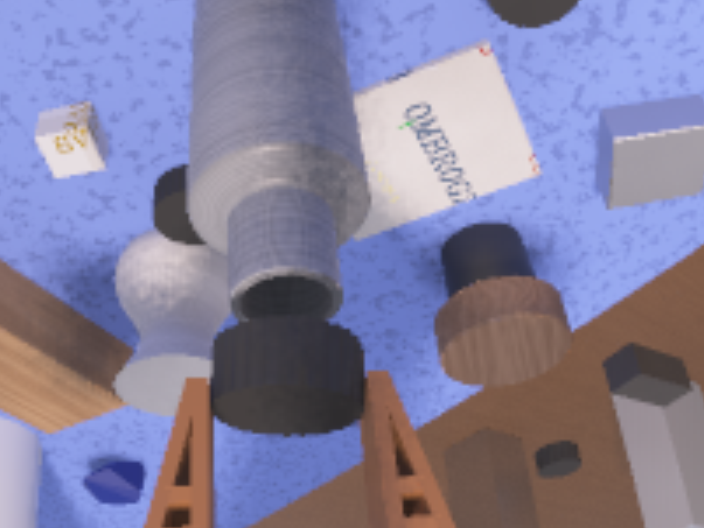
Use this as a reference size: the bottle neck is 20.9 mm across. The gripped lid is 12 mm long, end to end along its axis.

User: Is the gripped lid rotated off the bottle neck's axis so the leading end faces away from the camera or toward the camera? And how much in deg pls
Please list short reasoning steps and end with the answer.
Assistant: If it were straight, the gripped lid would be seen about 58° from end-on
It's seen about 66° from end-on
Its back end leans 66 - 58 = 8° away from the camera, so its leading end points toward the camera
=> Toward, 8°

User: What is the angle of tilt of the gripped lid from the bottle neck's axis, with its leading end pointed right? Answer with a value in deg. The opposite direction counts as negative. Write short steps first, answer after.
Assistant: Leading end at (288, 349)
10 mm back along its center line: (287, 402)
If it were straight, that would be at (291, 399)
The difference has a component of 4.7 px left
At about 5.91 px/mm, that's 4.7 / 5.91 = 0.8 mm
Its back end leans asin(0.8 / 10) = 5° that way, so its leading end points right
=> 5

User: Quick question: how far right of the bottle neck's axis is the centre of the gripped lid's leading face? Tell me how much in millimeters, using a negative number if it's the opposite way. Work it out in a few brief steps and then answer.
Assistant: Leading end at (288, 349), bottle neck at (286, 303)
Gap along the axis ≈ 9.7 mm
Pushed straight on, it lands at (284, 303)
Its miss has a component of 1.4 px left
Scale that way ≈ 5.51 px/mm
Offset = 1.4 / 5.51 = 0.3 mm
=> -0.3
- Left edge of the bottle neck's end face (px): (231, 307)
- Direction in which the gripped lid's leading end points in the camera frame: [0.03, -0.90, 0.43]
